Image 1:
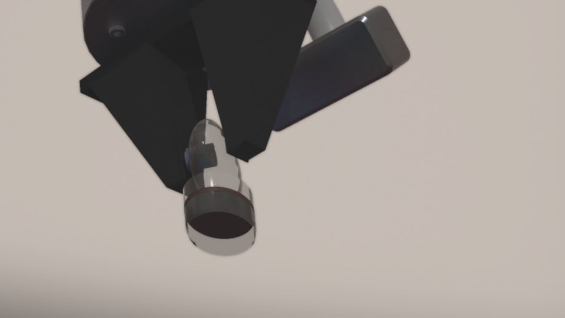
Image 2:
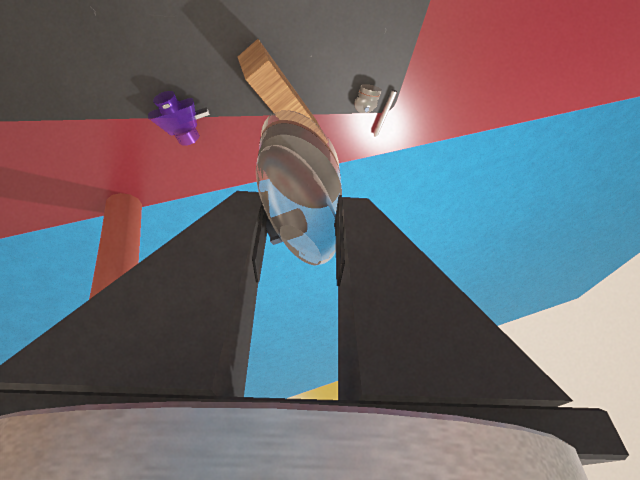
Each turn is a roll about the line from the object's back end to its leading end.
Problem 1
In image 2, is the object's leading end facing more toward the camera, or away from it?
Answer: Away
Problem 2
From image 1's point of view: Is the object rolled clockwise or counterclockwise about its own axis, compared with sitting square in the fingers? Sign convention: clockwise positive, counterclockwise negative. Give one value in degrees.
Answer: 29
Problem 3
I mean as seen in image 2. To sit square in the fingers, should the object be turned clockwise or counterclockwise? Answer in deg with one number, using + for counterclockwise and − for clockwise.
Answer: -29
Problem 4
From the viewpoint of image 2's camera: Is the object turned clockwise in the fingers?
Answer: No
